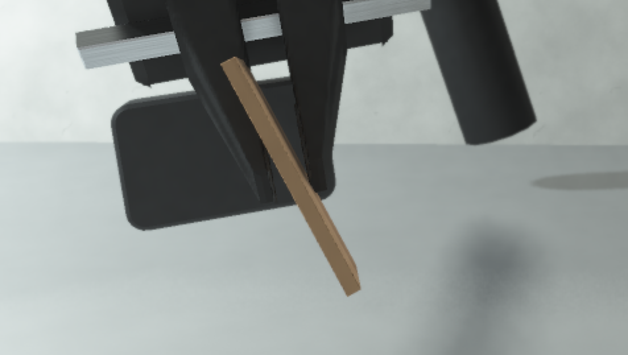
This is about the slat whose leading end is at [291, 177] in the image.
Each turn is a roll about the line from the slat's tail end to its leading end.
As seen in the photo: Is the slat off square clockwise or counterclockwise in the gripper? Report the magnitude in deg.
Counterclockwise, 17°
